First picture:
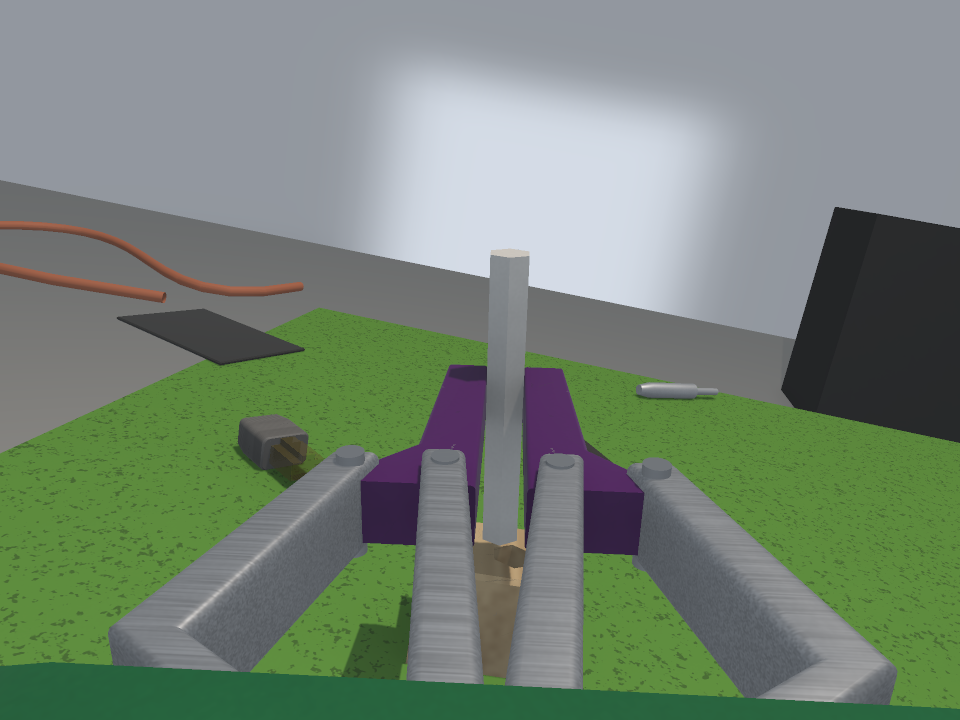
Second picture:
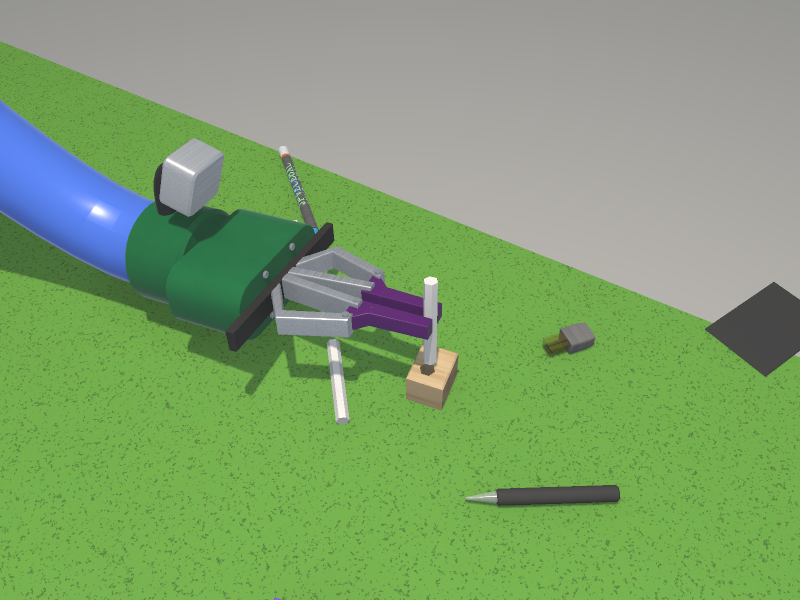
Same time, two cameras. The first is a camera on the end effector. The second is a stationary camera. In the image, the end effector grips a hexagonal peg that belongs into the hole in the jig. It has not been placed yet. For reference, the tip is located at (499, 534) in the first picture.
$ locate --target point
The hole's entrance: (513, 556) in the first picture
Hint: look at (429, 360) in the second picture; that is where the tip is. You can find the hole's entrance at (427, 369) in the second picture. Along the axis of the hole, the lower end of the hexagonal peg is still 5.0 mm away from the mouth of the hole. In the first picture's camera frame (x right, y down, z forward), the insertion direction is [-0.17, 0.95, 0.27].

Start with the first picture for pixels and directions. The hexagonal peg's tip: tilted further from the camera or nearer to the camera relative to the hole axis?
further
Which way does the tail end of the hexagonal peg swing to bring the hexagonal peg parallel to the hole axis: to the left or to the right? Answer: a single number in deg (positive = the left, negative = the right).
-7.8
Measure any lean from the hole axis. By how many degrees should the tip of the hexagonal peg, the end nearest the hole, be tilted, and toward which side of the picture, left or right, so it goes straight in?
7.8° to the left
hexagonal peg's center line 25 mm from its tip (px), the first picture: (503, 438)
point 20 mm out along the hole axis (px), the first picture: (529, 479)
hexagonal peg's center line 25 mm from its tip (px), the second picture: (430, 332)
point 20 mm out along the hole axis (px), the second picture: (428, 351)
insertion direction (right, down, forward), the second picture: [0.01, 0.66, 0.75]
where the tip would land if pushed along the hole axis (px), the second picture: (429, 364)
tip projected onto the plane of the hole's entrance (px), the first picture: (496, 553)
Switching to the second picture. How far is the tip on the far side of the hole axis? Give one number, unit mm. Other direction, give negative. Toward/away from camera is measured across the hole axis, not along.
3.9
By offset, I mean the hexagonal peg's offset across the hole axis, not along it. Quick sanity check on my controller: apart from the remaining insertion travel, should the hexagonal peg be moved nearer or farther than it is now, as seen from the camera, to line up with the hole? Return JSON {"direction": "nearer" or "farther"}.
{"direction": "nearer"}
